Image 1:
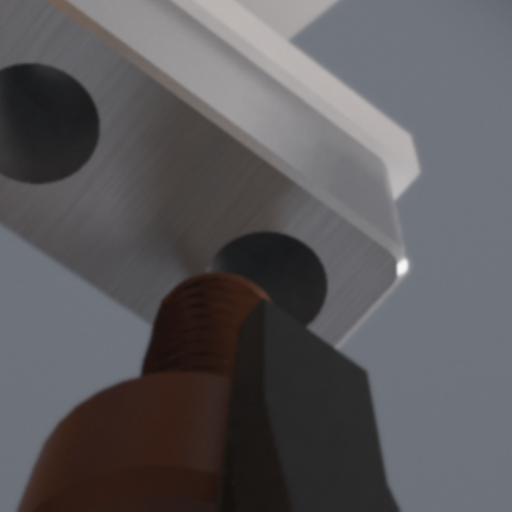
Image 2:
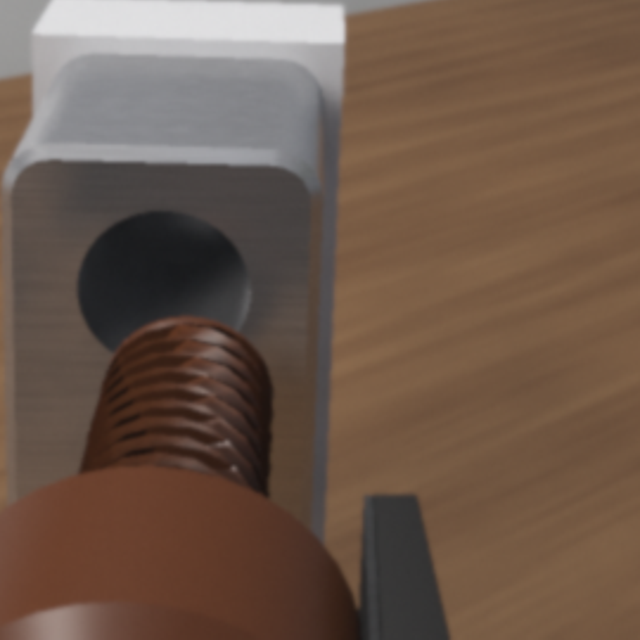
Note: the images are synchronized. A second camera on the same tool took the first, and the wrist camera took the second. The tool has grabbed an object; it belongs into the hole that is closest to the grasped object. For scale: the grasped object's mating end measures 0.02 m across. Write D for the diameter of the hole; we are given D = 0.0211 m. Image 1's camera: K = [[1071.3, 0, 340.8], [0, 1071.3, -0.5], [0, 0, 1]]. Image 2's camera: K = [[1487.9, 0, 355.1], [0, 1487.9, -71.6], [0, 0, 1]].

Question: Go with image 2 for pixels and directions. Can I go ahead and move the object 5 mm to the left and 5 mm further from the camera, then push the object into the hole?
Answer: No. That move goes the wrong way. Swing the object's back end 2.2° nearer to the camera, pivoting on its leading end. Shift the object 5 mm to the left and 5 mm nearer to the camera. Then guide it straight in.
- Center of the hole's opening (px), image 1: (265, 286)
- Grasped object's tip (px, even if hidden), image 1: (218, 324)
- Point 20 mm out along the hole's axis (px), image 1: (262, 357)
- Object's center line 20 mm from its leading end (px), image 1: (204, 402)
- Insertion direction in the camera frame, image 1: [-0.04, -0.28, 0.96]
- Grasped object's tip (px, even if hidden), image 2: (188, 388)
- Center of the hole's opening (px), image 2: (163, 291)
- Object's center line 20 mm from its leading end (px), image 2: (171, 501)
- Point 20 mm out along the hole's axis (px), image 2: (144, 378)
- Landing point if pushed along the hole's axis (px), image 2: (197, 336)
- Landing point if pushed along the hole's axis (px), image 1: (223, 284)
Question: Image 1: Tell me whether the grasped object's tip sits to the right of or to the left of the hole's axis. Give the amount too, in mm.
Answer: Left, 7 mm
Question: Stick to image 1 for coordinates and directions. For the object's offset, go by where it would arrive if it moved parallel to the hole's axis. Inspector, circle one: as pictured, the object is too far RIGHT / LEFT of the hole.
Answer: Left
